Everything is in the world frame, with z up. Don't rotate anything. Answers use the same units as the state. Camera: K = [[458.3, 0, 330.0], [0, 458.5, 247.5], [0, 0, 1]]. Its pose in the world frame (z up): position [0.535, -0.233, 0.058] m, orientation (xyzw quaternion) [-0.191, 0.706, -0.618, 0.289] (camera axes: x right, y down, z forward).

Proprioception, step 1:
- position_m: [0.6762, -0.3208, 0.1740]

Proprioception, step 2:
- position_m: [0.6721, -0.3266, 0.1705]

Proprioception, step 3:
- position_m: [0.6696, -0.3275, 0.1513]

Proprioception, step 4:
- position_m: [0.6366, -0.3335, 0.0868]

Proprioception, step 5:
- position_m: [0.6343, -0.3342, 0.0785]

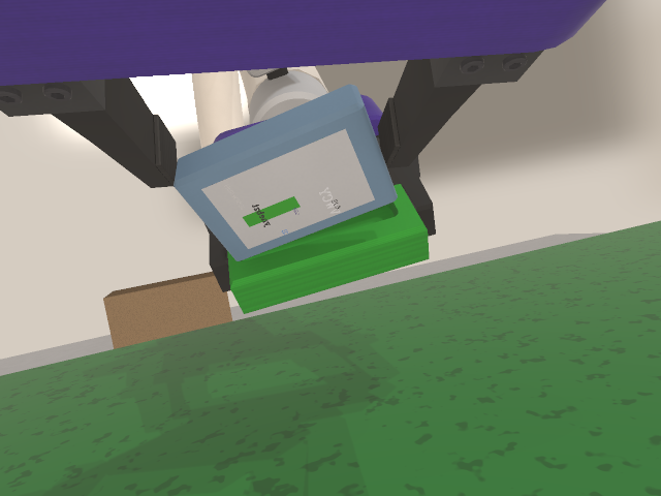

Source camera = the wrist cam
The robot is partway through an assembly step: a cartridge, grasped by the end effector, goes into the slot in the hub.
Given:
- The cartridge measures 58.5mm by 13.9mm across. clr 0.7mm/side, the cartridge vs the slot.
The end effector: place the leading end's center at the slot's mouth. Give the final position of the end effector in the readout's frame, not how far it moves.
[0.6410, -0.3421, 0.0767]

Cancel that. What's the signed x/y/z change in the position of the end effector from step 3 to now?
[-0.0353, -0.0067, -0.0728]
